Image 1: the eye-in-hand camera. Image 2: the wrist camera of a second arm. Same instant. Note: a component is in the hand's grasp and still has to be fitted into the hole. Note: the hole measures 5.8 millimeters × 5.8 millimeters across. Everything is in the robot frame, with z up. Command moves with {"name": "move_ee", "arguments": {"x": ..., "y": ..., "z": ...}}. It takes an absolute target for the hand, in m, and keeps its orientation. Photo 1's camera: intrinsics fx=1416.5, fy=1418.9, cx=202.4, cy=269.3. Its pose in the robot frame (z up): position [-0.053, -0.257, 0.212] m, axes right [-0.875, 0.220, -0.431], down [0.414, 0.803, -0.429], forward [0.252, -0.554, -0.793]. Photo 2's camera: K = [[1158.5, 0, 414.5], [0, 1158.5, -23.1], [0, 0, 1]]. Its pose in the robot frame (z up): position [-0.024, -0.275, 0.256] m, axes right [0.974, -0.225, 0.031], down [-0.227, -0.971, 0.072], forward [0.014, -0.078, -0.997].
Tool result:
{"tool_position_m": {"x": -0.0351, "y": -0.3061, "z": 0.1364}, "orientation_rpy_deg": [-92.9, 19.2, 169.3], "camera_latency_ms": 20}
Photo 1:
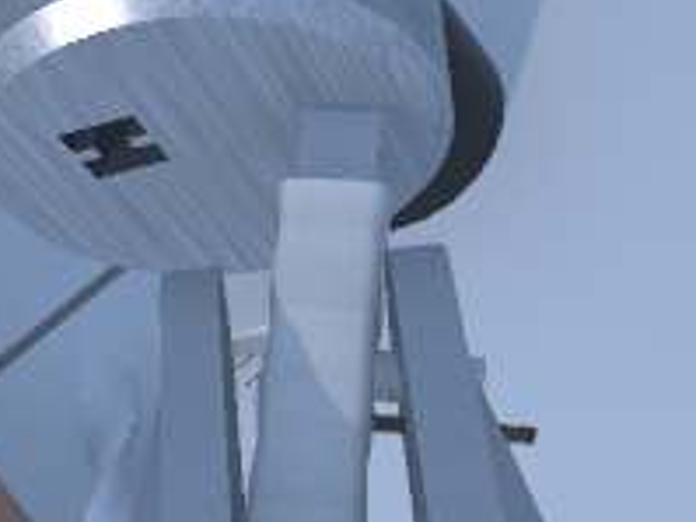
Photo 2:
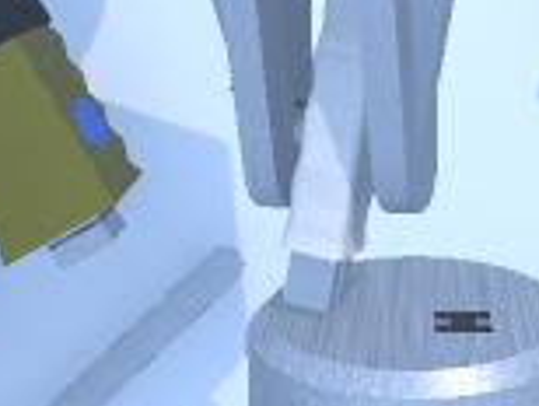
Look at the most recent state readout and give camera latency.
20 ms

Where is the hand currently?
{"x": -0.0351, "y": -0.3061, "z": 0.1364}

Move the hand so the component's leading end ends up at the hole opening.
{"name": "move_ee", "arguments": {"x": -0.0202, "y": -0.3105, "z": 0.1402}}

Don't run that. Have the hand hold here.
{"name": "move_ee", "arguments": {"x": -0.0351, "y": -0.3061, "z": 0.1364}}
